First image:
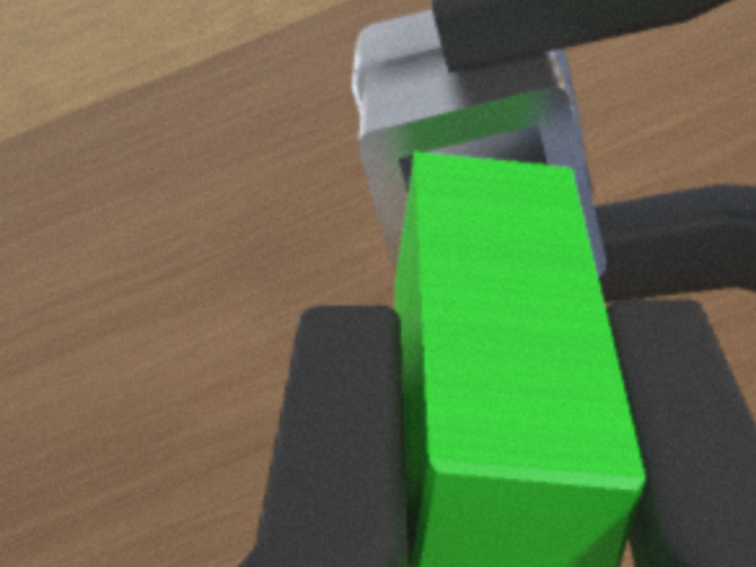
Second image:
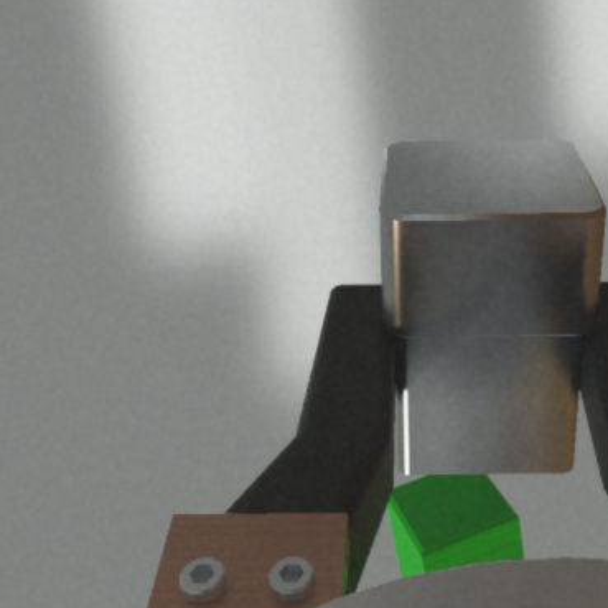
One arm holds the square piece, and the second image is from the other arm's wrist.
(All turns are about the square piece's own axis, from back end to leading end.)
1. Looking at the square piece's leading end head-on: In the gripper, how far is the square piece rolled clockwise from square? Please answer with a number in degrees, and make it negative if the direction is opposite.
-8
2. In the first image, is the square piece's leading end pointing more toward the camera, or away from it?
away
